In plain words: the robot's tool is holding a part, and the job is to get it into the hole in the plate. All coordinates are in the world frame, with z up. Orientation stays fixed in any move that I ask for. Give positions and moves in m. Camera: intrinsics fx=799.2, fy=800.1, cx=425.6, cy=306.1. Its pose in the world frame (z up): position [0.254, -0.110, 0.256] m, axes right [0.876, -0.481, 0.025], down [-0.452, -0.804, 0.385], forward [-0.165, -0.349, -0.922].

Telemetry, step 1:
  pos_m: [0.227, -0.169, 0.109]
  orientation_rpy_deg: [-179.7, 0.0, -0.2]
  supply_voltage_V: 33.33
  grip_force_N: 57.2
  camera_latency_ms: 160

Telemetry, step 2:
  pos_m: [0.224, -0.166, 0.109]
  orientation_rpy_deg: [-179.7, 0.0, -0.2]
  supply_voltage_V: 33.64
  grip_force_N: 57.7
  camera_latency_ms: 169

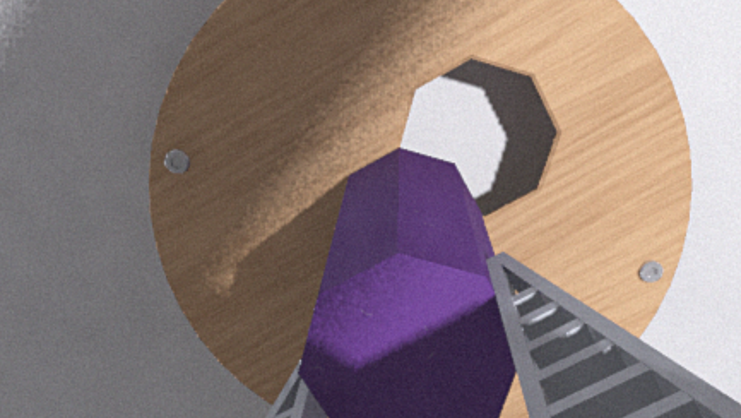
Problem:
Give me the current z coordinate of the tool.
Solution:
0.109 m
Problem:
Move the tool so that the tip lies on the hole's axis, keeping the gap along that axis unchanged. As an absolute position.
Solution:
[0.251, -0.156, 0.109]
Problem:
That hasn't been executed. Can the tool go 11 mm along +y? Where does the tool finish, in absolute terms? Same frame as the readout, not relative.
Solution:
[0.224, -0.155, 0.109]
